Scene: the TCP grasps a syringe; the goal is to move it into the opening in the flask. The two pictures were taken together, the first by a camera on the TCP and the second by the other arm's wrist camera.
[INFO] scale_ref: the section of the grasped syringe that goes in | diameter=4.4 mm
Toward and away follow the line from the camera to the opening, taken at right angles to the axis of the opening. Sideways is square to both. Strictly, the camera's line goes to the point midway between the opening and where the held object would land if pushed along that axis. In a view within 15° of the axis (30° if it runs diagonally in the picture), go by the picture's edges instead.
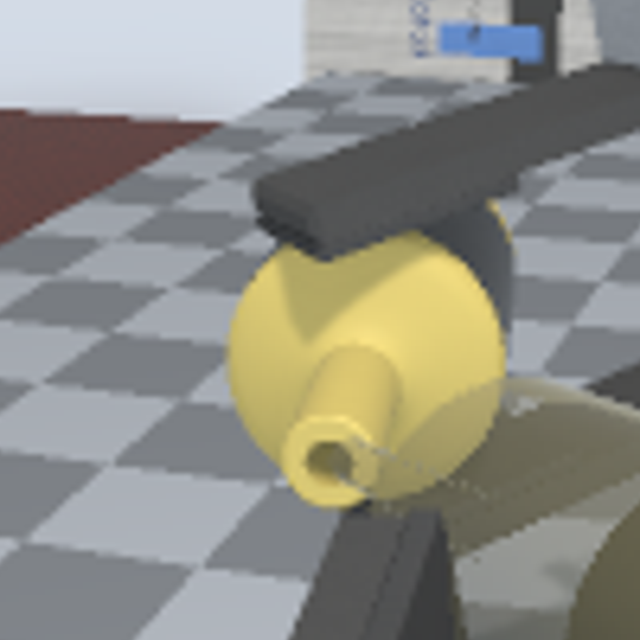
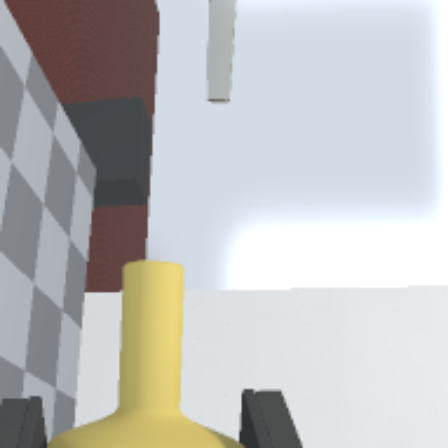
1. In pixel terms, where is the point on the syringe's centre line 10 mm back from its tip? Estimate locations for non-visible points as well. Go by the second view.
(221,36)
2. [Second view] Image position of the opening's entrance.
(154,265)
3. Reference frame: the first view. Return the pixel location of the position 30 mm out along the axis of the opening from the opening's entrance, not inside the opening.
(281,605)
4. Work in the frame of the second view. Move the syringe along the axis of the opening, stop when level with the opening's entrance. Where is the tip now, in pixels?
(215,259)
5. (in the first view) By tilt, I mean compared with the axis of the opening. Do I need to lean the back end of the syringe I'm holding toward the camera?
No.
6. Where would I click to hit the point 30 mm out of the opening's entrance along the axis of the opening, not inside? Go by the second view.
(161,88)
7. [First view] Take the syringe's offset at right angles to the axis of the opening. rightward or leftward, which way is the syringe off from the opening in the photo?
rightward
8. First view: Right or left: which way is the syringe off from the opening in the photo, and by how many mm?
Right, 1.6 mm
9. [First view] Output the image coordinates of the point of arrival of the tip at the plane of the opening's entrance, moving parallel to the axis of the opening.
(383,360)
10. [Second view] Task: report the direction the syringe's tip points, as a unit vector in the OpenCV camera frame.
[-0.02, 0.89, 0.46]
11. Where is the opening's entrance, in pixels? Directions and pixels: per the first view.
(329,463)
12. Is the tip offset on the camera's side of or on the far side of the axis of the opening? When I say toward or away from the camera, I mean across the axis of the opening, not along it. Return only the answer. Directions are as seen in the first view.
camera's side
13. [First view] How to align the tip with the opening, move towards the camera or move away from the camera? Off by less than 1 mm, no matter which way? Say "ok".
away
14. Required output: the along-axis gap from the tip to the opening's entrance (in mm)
24.9
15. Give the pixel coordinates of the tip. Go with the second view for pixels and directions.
(218,100)
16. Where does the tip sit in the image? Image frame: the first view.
(350,459)
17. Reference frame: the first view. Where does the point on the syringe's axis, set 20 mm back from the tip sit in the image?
(478,524)
